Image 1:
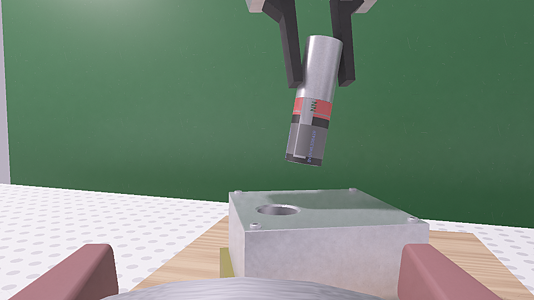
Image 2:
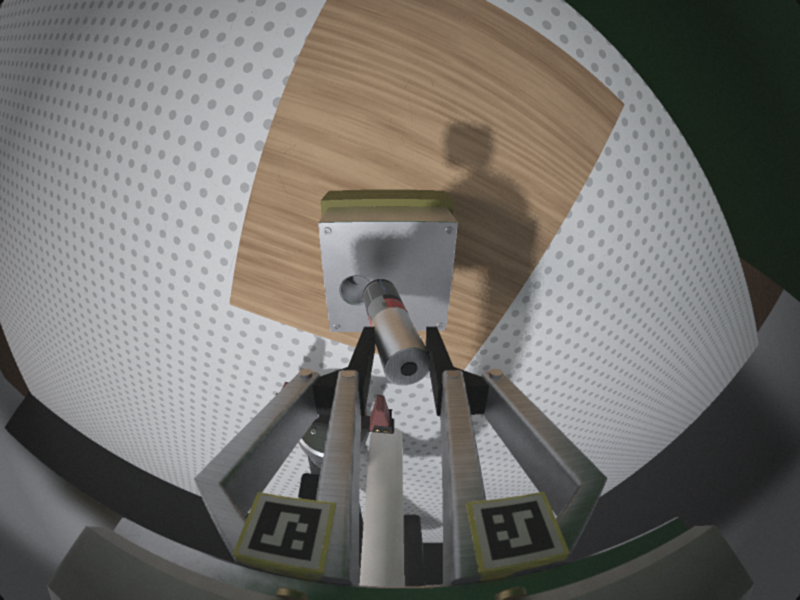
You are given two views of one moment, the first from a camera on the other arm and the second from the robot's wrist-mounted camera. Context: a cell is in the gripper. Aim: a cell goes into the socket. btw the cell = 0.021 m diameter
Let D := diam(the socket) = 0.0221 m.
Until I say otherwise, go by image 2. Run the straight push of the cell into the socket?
Not yet. Tilt the cell's tail end 10 degrees left and 4 degrees farther from the camera, pivoting on its leading end. Shift the cell 15.2 mm left and 12.1 mm farther from the camera. Then guide it straight in.
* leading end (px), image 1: x=302, y=163
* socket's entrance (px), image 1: x=277, y=209
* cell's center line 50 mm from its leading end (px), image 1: x=318, y=76
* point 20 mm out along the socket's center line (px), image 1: x=278, y=172
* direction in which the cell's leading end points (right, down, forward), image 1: [-0.17, 0.98, 0.00]
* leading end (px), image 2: x=379, y=294
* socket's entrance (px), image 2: x=356, y=290
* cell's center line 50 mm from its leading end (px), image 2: x=397, y=341
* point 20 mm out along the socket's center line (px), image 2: x=354, y=306
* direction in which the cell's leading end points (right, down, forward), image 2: [-0.23, -0.46, 0.86]
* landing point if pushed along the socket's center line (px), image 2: x=379, y=276
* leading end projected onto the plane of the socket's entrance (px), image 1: x=302, y=204

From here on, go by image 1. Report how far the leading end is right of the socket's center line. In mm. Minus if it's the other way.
13.3

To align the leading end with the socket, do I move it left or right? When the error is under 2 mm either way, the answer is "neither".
left

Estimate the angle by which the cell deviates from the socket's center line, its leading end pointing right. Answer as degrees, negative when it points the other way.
-9

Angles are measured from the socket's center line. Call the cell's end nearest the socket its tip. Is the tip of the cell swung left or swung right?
It's swung left.
